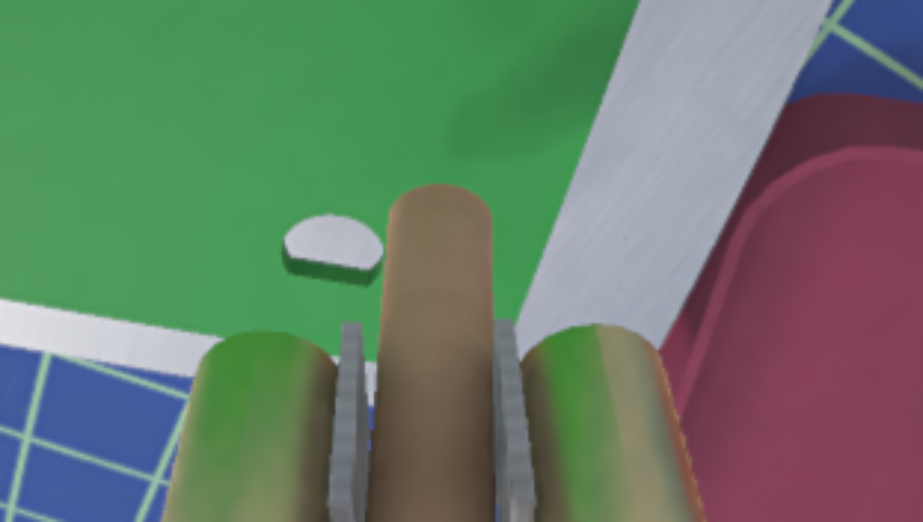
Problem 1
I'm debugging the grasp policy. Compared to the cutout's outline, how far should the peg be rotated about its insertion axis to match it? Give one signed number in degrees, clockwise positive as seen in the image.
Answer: 14°
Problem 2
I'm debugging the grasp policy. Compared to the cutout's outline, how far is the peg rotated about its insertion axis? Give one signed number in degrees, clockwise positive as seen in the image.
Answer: -14°
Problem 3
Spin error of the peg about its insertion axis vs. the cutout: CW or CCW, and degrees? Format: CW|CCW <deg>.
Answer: CCW 14
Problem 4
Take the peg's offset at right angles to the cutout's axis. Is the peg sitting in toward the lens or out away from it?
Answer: in
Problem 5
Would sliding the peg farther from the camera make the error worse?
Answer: No
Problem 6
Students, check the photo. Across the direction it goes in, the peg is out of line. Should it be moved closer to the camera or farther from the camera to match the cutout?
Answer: Farther
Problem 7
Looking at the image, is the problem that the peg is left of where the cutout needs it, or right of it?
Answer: It's right of it.
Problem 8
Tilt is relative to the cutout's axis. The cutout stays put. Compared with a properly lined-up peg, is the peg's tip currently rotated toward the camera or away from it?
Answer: The tip is rotated 9° toward the camera.
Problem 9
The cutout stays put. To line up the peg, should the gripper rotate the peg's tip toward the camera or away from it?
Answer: Rotate the tip 9° away from the camera.
